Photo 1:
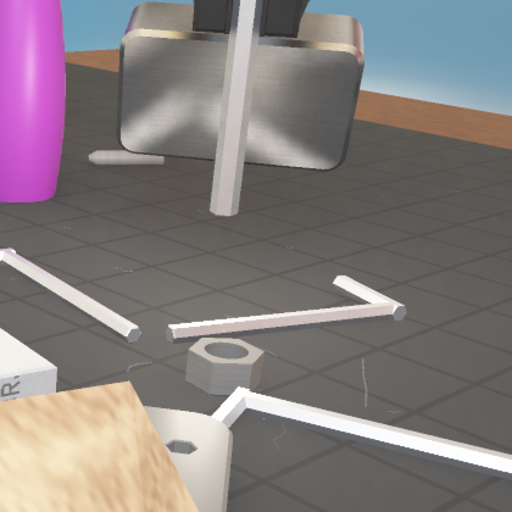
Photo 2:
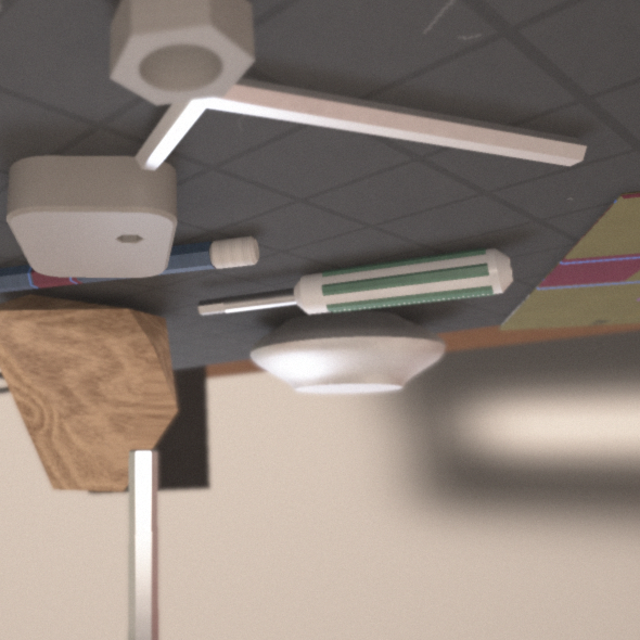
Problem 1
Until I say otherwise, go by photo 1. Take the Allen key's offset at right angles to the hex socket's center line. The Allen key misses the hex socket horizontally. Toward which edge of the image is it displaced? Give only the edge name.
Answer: right
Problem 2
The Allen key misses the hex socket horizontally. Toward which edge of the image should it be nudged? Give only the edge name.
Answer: left
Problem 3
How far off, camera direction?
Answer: 10.8 mm too far from the camera.
